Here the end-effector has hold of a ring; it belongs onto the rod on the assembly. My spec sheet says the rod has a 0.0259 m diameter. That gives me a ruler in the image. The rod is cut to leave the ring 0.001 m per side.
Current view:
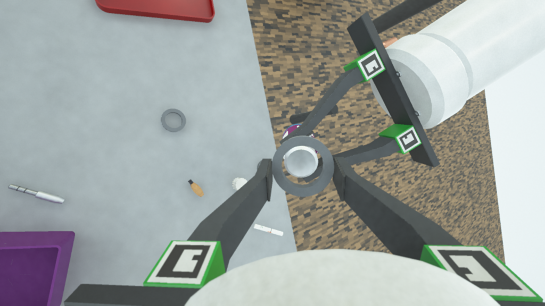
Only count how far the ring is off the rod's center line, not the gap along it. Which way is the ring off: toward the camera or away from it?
Toward the camera, 4.7 mm.
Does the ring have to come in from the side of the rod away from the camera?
No
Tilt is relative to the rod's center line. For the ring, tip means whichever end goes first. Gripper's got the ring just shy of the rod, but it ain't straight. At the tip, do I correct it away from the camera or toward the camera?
Toward
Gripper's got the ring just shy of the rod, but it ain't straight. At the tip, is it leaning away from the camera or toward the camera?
Away
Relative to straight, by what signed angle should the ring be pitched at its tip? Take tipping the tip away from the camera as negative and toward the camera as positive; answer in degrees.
+9°
